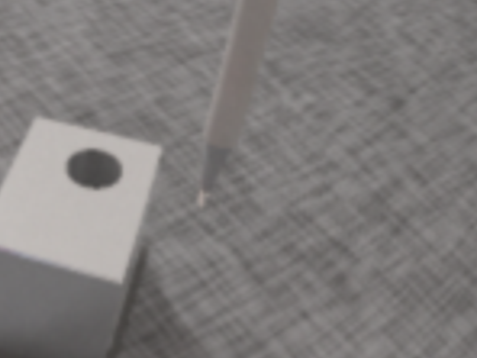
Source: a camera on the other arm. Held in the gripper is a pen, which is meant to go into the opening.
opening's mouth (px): (94, 168)
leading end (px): (199, 206)
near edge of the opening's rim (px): (88, 188)
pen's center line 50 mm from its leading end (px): (248, 35)
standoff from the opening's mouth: 1.9 mm
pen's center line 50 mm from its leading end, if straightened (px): (240, 52)
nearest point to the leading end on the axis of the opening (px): (94, 163)

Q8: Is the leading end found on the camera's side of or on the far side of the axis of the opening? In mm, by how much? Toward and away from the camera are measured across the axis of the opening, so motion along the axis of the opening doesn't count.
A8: camera's side, 8.0 mm

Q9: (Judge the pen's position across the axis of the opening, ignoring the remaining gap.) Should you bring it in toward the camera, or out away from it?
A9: Out away from it

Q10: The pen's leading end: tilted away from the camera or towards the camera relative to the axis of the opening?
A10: towards

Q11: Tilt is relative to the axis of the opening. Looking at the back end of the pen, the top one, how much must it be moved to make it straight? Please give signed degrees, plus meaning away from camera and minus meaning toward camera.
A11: -10°

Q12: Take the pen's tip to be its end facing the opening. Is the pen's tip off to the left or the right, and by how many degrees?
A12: The left, 2°

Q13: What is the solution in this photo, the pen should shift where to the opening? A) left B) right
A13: A
